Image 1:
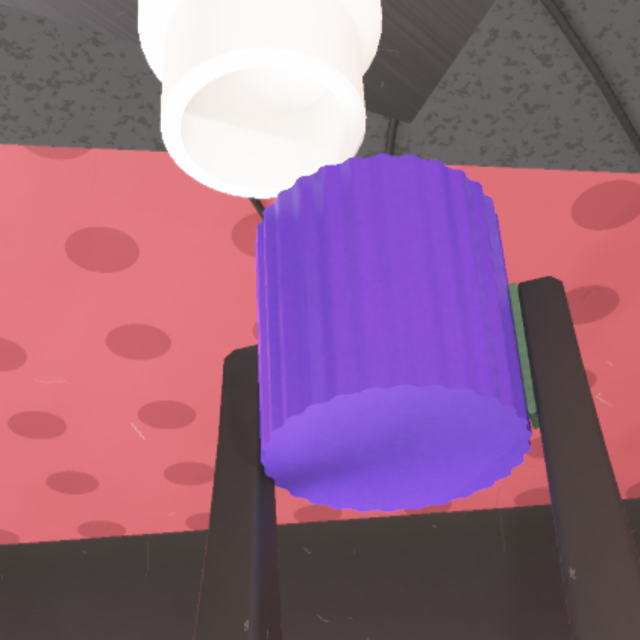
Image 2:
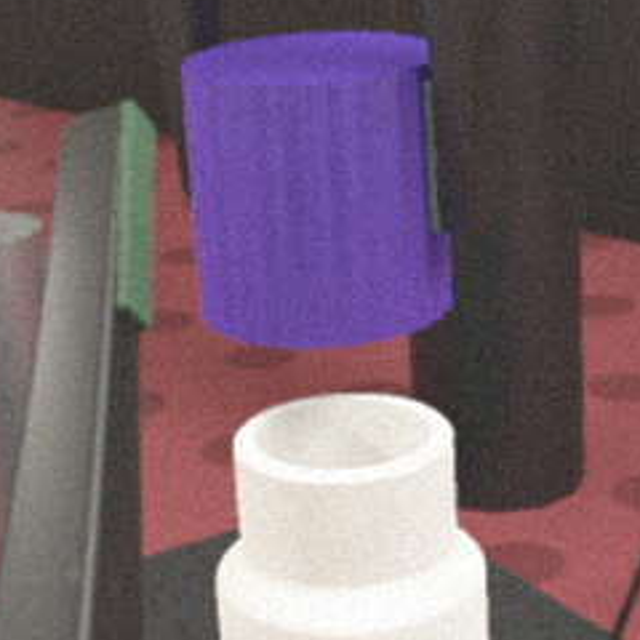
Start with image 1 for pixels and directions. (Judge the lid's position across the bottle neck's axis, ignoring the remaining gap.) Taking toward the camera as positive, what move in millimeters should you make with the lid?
9.6 mm

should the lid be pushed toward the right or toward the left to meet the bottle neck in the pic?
toward the left
